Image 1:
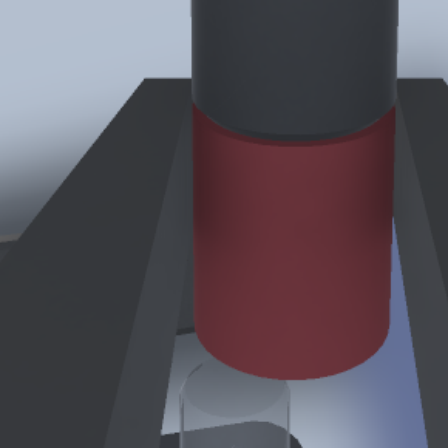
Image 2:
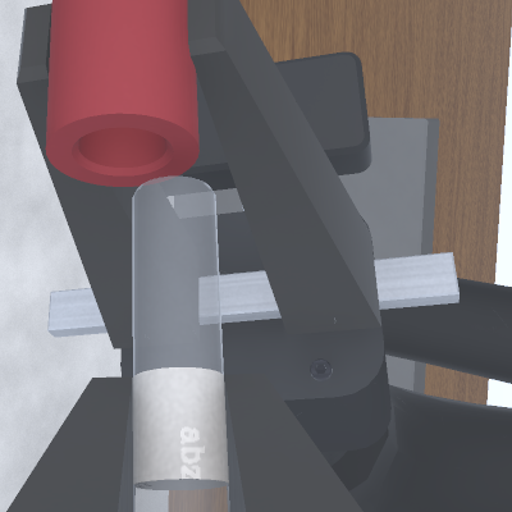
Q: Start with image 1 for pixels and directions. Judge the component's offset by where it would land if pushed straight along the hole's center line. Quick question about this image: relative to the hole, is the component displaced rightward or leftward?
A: It's displaced leftward.
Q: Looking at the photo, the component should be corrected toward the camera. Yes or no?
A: No
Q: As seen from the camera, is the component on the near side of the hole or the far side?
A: near
